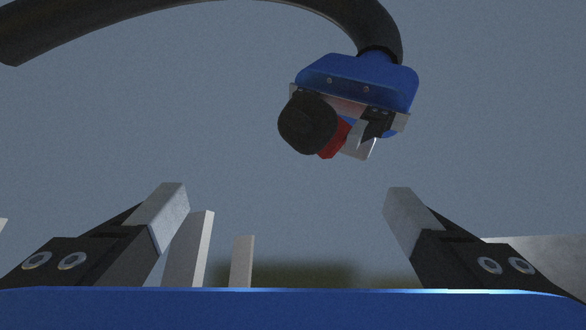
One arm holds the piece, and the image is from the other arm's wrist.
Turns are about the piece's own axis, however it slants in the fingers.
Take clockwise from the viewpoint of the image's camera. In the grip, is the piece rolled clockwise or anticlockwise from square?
Clockwise
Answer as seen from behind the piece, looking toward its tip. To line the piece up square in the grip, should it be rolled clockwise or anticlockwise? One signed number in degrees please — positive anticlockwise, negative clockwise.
-20
